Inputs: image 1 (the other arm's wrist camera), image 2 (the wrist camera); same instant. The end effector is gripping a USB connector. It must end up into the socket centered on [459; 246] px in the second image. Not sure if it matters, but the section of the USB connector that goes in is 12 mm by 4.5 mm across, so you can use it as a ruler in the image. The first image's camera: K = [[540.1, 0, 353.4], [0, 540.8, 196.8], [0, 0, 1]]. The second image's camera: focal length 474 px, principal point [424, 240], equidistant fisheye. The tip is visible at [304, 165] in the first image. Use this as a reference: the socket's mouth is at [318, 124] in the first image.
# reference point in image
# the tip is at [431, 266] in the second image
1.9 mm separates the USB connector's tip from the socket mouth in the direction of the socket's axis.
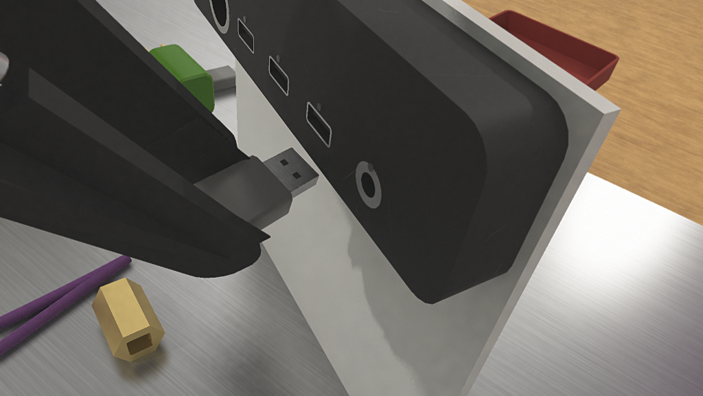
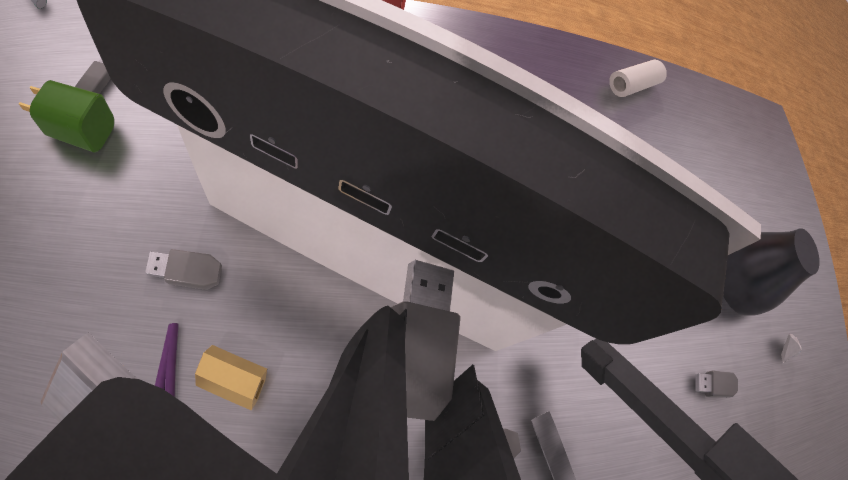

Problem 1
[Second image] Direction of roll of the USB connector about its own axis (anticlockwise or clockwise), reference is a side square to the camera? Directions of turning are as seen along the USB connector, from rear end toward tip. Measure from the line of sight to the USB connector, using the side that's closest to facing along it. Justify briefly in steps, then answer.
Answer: Across its tip, its midline runs from [411, 261] to [450, 272]
Square to the camera, that would run from [409, 264] to [453, 269]
So it's rolled about 25° clockwise
Answer: Clockwise
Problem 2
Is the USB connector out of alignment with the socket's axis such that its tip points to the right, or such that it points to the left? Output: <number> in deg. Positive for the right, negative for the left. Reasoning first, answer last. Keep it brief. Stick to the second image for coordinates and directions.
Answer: Tip at [431, 266]
30 mm back along its center line: [417, 378]
If it were straight, that would be at [384, 367]
The difference has a component of 34.9 px to the right
At about 3.99 px/mm, that's 34.9 / 3.99 = 8.7 mm
Its rear end leans asin(8.7 / 30) = 17° that way, so its tip points to the left
Answer: -17
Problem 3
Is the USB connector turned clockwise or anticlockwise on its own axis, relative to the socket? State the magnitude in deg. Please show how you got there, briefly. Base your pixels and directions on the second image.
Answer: Across its tip, its midline runs from [411, 261] to [450, 272]
Matched to the socket, that would run from [409, 262] to [452, 270]
So it's rolled about 13° clockwise
Answer: 13 deg clockwise
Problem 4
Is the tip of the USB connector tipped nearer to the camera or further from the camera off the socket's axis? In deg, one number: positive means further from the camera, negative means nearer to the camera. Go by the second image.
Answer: -3
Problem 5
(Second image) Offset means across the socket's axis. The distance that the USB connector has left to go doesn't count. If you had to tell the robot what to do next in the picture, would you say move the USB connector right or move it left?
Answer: I'd say move it right.
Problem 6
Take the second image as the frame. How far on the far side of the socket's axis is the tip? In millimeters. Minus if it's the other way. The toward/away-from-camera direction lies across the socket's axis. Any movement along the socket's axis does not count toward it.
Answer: 15.1
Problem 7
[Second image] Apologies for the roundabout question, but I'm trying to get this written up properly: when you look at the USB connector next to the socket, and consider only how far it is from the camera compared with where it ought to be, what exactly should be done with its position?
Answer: Move it closer to the camera
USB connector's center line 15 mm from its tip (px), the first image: [262, 188]
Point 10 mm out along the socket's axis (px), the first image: [283, 132]
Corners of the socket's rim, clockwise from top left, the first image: [308, 103], [330, 129], [328, 146], [307, 119]
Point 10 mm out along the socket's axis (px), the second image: [443, 281]
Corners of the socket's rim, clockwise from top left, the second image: [438, 230], [486, 254], [479, 261], [433, 237]
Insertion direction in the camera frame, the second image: [0.40, -0.82, 0.41]
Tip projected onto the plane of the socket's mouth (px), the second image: [434, 260]
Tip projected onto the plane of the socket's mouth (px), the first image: [310, 164]
